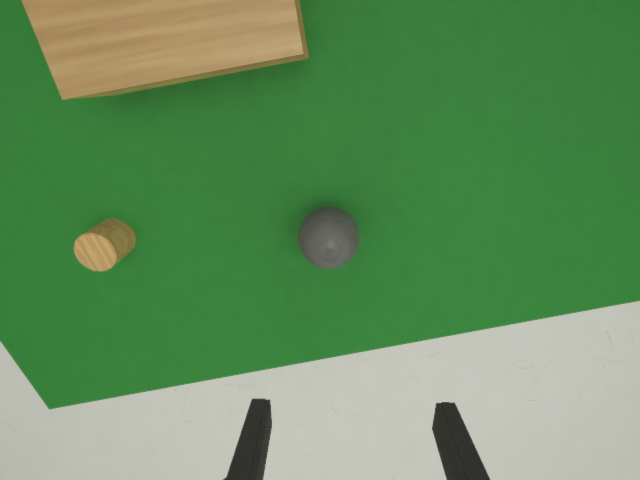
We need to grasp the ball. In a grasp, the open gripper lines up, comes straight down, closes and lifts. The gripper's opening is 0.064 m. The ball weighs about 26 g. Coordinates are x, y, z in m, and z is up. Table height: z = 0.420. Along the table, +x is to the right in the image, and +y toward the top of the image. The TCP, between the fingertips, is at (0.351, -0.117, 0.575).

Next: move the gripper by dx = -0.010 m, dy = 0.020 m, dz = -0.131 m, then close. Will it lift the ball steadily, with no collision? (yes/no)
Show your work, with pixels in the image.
Open fingertips: (282, 237) and (374, 238)
Their height above the table: 0.024 m
Way in: clear.
The fingers overlap it by 0.020 m from their tips.
Width at the pads: 0.042 m
Once gripped, the pads press on it about 10° from head-on.
Weight: about 26 g
Center of mass: (328, 237), 0.001 m horizontally from the middle of where it's gripped
The pads can hold that.
Answer: yes
